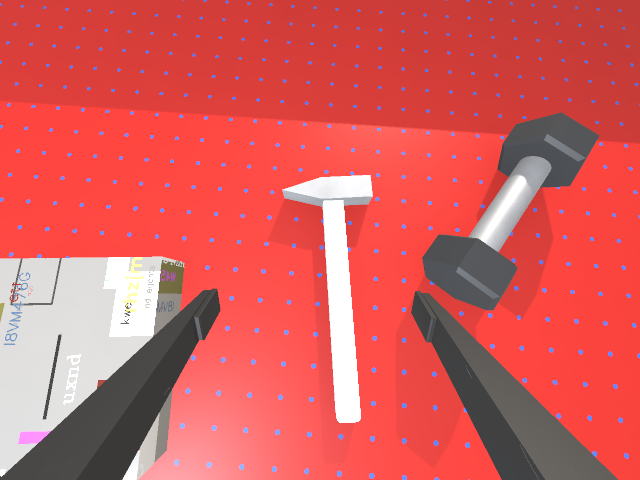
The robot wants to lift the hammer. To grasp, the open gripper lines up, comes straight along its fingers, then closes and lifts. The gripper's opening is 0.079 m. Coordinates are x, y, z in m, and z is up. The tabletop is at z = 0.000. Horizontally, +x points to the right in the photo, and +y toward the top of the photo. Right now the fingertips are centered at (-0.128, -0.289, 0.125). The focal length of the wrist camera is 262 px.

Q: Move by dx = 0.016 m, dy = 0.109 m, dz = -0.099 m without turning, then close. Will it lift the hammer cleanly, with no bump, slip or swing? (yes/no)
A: no

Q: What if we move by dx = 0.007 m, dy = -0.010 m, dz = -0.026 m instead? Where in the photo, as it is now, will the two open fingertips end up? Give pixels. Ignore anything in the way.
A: (251, 319) and (409, 321)

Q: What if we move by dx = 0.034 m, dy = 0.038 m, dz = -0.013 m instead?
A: (305, 219) and (466, 221)

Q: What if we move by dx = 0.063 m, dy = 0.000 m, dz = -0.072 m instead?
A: (351, 298) and (467, 299)

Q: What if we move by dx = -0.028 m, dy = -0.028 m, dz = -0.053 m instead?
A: (200, 348) and (336, 349)
